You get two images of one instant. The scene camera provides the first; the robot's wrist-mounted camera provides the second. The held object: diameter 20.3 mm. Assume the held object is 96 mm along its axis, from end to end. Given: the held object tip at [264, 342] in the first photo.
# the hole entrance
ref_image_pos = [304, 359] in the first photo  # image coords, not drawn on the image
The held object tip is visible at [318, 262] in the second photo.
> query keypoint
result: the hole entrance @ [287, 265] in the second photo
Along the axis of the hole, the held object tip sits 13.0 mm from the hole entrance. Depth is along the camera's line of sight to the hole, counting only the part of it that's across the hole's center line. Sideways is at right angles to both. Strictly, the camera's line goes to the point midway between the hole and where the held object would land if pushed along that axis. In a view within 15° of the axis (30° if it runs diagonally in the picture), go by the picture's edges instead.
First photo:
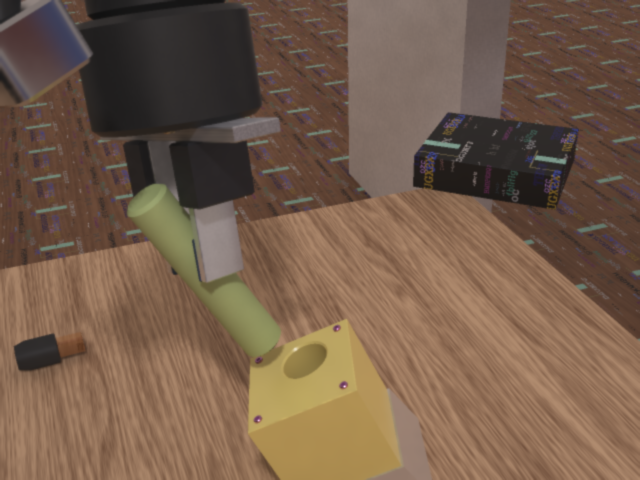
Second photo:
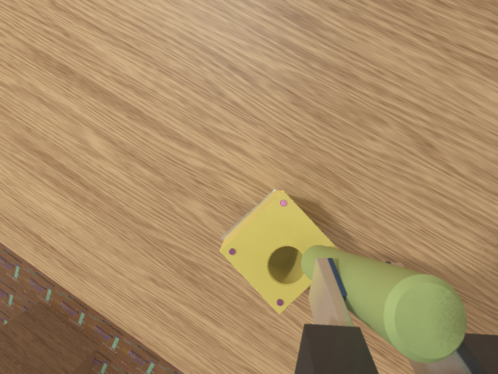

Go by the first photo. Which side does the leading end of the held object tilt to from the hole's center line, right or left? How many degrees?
Right, 6°
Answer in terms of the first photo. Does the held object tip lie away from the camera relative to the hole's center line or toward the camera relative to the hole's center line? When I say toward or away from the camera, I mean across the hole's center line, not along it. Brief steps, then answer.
The first photo: leading end at [264, 342], hole at [304, 359]
The second photo: leading end at [318, 262], hole at [287, 265]
Let g be the gap along the axis, d the offset away from the first photo's camera, and s the offset to the right in the first photo
s ≈ -11.5 mm
In the first photo it looks 17.1 mm out along the axis: 0.82 g + 0.57 d + 0.01 s = 17.1
In the second photo it looks 7.5 mm out along the axis: 0.28 g + 0.82 d + 0.49 s = 7.5
Solving: g = 12.9 mm, d = 11.6 mm
Answer: Away
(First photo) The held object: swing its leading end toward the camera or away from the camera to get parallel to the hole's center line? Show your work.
If it were straight, the held object would be seen about 57° from end-on
It's seen about 56° from end-on
Its back end leans 57 - 56 = 1° toward the camera, so its leading end points away from the camera
Answer: Toward
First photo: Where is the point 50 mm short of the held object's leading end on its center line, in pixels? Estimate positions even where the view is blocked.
[206, 271]
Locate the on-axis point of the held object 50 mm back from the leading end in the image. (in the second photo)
[352, 280]
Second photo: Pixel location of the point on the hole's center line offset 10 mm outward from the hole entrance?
[290, 269]
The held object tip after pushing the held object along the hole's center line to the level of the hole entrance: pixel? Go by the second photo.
[312, 257]
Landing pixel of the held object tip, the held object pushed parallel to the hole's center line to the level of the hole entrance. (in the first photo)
[276, 361]
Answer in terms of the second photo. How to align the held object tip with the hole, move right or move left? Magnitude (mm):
Left, 15.5 mm
